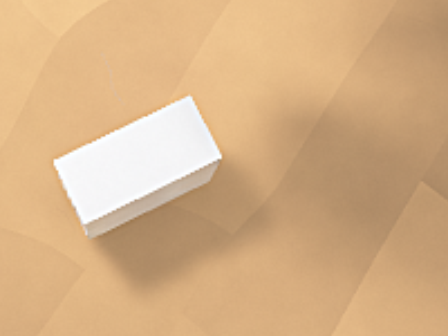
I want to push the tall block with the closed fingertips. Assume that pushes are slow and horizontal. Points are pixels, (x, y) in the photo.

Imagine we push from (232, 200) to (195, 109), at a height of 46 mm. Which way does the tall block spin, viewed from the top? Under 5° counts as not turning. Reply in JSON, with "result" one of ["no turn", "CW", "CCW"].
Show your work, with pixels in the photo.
In the photo, it goes mostly up.
The center of mass is at (136, 172). Projected to the push's height, it's at (137, 167).
The push's line passes right of the center of mass.
Pushing up, right of the center of mass, turns it counterclockwise.
Answer: {"result": "CCW"}
